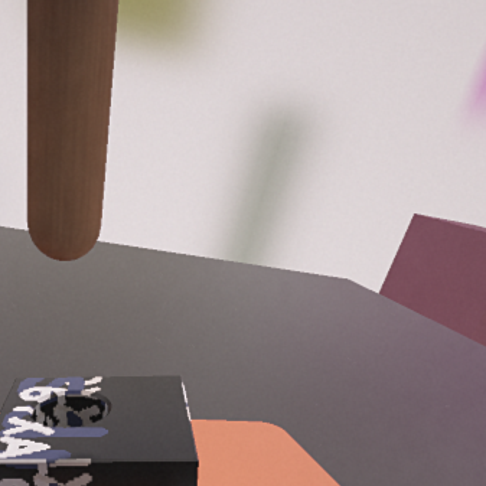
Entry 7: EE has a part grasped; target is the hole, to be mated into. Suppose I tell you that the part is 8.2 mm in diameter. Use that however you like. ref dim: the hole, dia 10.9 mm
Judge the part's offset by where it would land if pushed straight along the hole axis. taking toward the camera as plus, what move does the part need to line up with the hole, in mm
-4.7 mm
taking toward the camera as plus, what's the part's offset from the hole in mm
+4.7 mm
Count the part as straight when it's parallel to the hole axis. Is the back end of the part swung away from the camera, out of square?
No
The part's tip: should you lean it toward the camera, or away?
toward
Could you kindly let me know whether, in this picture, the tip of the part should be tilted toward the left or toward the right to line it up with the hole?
The tip should be tilted toward the right.
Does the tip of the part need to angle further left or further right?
Further right
